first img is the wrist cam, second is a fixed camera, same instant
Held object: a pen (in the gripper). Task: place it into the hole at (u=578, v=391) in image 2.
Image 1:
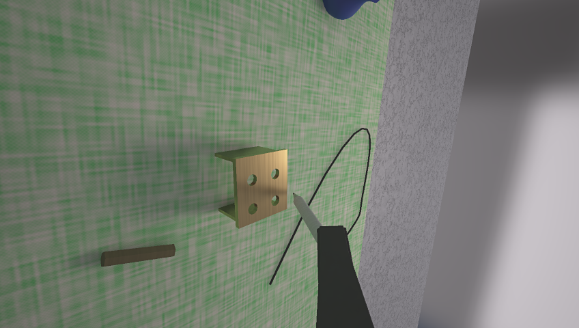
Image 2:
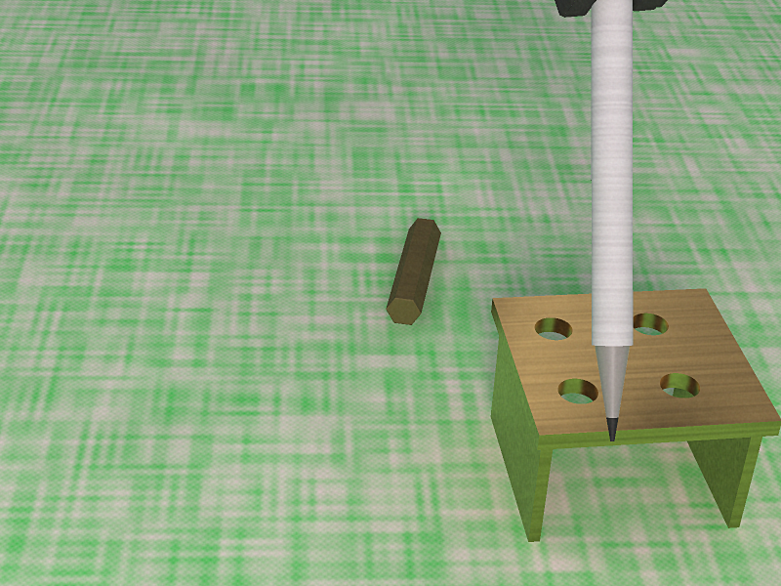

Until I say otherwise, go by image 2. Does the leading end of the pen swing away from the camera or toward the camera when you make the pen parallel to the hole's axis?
Away
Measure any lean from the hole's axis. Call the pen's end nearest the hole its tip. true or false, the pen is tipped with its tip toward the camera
true
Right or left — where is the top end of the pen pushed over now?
It is pushed over to the left.
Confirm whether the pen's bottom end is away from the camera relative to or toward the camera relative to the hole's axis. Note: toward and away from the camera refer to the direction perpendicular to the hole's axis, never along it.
Toward
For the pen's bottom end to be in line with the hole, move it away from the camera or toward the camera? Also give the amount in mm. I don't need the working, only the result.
Away, 19 mm
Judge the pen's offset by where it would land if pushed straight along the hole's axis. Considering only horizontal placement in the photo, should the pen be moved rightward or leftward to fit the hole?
It should be moved leftward.
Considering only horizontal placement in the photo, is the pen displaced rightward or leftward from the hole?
It's displaced rightward.
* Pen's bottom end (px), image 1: (293, 193)
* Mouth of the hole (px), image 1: (275, 200)
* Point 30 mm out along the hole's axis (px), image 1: (298, 210)
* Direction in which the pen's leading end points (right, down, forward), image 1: [-0.19, -0.21, 0.96]
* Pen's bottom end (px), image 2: (612, 441)
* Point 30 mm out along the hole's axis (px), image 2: (593, 291)
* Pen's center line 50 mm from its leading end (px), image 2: (612, 226)
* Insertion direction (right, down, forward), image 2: [-0.04, 0.82, 0.57]
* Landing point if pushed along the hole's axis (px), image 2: (611, 448)
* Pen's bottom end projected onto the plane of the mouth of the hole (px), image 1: (291, 192)
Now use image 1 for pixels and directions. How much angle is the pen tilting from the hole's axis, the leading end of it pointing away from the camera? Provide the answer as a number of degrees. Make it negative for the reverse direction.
+31
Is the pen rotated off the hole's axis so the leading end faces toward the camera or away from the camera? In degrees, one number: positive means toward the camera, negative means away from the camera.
-31
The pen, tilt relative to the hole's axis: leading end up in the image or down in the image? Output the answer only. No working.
Up
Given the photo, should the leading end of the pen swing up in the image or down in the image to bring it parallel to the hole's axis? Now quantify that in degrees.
Down, 14°
